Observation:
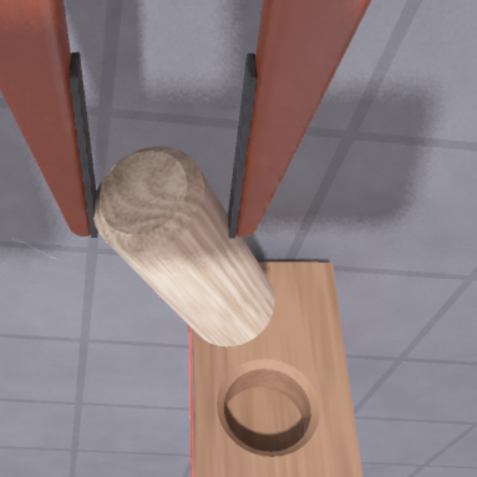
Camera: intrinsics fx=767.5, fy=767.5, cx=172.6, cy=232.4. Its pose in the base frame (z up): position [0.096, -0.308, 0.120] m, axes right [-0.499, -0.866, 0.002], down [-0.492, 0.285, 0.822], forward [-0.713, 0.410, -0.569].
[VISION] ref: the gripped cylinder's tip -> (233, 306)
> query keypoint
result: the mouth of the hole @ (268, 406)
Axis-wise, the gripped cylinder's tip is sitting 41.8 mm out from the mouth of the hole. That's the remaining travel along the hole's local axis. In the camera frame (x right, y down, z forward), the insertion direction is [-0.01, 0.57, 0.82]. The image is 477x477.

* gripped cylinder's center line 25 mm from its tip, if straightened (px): (243, 237)
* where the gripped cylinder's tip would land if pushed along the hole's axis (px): (220, 389)
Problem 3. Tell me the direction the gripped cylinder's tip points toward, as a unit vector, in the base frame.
[-0.98, 0.18, -0.13]
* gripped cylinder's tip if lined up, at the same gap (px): (291, 326)
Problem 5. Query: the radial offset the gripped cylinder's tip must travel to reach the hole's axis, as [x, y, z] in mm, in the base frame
[-5.8, -9.9, 4.4]
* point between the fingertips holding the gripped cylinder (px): (163, 227)
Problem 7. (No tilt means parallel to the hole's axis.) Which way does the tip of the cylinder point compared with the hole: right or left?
Right
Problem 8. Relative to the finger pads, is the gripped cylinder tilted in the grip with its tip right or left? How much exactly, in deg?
20° right
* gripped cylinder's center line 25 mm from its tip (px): (195, 258)
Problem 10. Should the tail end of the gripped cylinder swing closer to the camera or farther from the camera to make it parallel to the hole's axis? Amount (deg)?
13° farther
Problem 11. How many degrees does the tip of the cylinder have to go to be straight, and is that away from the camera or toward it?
13°, toward the camera
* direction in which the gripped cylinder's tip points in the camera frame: [0.33, 0.42, 0.84]
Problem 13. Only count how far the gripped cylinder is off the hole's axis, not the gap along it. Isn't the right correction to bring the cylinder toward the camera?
Yes
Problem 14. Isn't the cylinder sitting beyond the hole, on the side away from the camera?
Yes
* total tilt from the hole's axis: 22°
